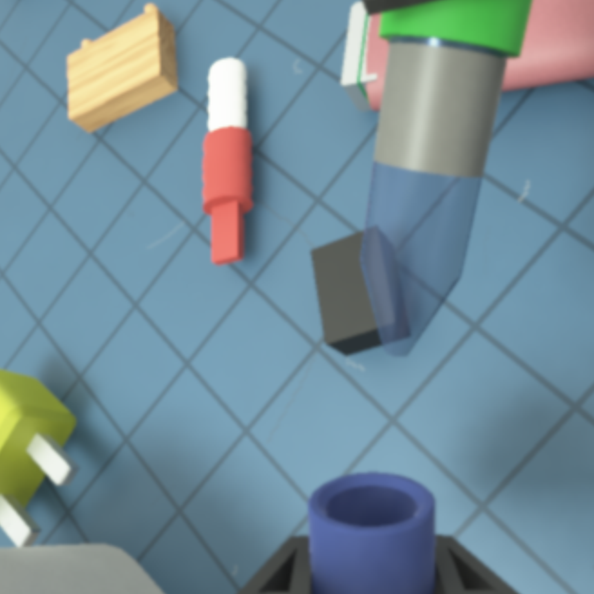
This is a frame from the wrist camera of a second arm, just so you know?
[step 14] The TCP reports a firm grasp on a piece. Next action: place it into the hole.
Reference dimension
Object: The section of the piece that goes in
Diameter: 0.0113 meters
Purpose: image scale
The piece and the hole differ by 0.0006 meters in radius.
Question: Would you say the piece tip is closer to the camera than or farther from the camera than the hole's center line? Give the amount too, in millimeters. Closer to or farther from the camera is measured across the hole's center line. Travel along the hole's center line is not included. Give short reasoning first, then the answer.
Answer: Tip at (396, 352), hole at (371, 498)
Gap along the axis ≈ 21.9 mm
Pushed straight in, it lands at (396, 516)
Its miss has a component of 17.4 px closer to the camera
Scale that way ≈ 3.68 px/mm
Offset = 17.4 / 3.68 = 4.7 mm
So: Closer, 4.7 mm
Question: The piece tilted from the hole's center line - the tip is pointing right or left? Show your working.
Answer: Tip at (396, 352)
30 mm back along its center line: (446, 61)
If it were straight, that would be at (395, 63)
The difference has a component of 49.2 px right
At about 10.21 px/mm, that's 49.2 / 10.21 = 4.8 mm
Its tail end leans asin(4.8 / 30) = 9° that way, so its tip points left
So: Left
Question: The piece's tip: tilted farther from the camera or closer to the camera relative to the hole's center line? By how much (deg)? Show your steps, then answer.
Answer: If it were straight, the piece would be seen about 76° from end-on
It's seen about 69° from end-on
Its tail end leans 76 - 69 = 7° closer to the camera, so its tip points farther from the camera
So: Farther, 7°
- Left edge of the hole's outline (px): (325, 499)
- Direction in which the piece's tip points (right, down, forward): [-0.13, 0.89, 0.45]
